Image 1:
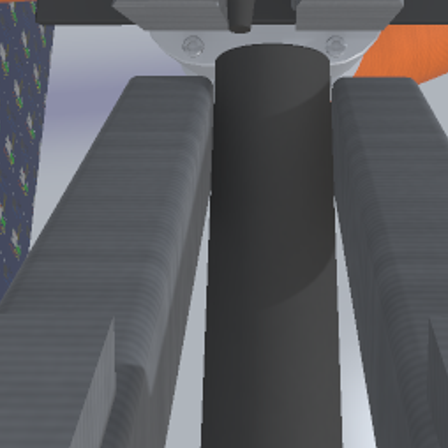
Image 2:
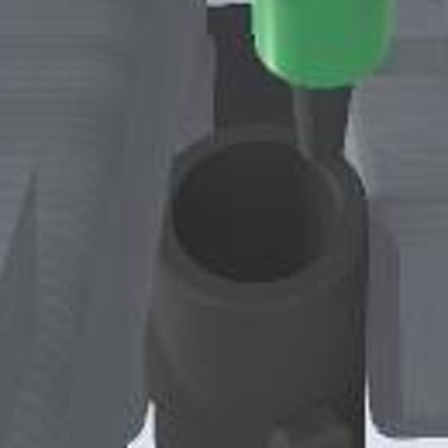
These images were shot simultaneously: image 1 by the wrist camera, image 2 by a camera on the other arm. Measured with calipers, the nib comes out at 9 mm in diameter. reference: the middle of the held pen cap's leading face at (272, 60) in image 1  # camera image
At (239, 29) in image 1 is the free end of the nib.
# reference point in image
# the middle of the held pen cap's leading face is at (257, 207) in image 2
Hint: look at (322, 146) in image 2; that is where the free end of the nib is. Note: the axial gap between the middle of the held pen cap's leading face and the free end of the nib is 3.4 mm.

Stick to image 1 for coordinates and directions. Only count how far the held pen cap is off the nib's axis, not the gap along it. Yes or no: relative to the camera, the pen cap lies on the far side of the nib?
Yes
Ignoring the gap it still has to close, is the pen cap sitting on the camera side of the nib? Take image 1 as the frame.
No
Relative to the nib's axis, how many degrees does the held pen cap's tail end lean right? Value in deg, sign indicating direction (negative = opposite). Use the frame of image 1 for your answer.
0.4
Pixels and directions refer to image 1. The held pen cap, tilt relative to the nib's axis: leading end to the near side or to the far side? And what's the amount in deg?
near side, 2.4°
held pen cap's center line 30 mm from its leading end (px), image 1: (271, 344)
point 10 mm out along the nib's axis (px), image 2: (322, 263)
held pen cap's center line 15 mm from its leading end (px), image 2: (259, 386)
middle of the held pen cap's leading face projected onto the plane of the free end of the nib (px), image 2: (256, 166)
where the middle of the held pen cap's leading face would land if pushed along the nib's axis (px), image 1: (272, 34)
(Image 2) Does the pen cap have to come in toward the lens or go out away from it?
out
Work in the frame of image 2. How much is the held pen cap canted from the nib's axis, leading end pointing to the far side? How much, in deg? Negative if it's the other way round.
2.4
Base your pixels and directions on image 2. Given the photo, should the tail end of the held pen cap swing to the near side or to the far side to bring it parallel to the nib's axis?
far side
